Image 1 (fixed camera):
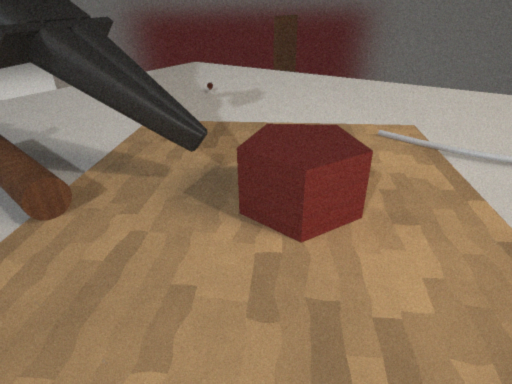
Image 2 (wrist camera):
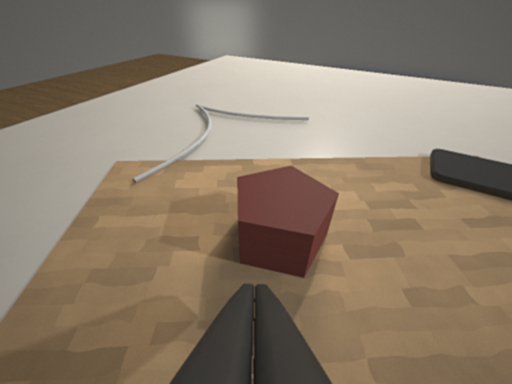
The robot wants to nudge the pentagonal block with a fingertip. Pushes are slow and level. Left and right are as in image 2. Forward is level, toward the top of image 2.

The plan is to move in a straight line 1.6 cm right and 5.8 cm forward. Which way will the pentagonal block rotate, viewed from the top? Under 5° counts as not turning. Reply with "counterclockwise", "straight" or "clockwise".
straight

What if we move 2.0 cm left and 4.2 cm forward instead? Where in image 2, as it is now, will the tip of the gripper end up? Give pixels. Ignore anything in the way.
(223, 235)

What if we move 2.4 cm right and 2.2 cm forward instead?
(295, 262)

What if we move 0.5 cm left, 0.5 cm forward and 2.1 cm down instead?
(245, 308)

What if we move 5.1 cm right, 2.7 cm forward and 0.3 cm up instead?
(339, 251)
